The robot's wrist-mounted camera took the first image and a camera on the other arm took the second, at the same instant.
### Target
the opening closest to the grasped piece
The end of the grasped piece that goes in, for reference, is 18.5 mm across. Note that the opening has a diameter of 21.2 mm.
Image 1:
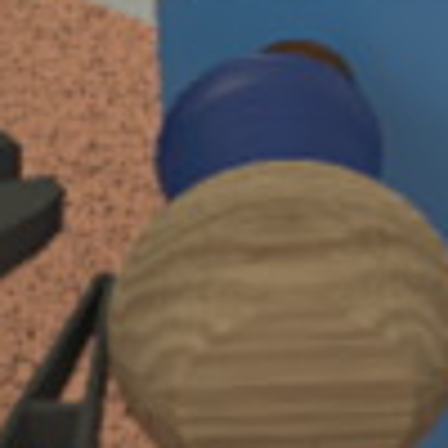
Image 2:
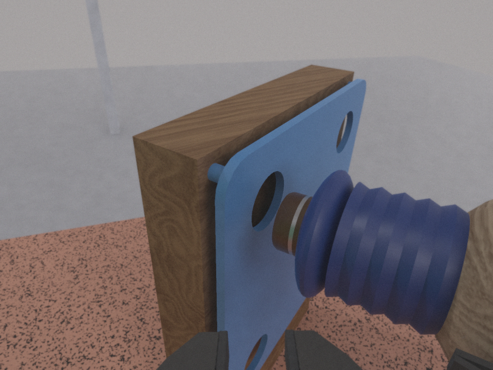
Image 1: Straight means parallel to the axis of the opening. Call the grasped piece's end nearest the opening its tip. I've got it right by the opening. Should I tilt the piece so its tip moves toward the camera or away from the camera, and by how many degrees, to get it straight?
Tip toward the camera, 3°
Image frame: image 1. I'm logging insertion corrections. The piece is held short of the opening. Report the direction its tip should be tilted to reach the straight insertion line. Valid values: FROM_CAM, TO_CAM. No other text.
TO_CAM
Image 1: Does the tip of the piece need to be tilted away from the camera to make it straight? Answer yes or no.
no
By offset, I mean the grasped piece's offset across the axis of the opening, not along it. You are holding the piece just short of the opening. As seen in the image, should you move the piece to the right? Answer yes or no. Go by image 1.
Yes
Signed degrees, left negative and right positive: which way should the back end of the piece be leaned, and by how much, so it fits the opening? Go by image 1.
-3°
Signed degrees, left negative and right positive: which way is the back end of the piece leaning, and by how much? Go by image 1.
+3°
